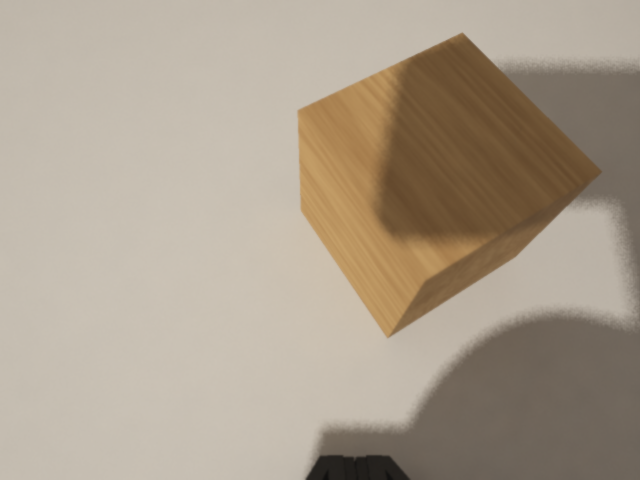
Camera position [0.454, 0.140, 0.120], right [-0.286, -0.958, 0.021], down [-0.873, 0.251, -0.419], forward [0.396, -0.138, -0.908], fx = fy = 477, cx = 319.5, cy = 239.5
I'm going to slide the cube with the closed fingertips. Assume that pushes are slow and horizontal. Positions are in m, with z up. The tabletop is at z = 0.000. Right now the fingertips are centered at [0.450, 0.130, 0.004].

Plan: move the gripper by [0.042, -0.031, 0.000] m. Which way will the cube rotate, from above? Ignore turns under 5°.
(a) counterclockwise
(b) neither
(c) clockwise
a
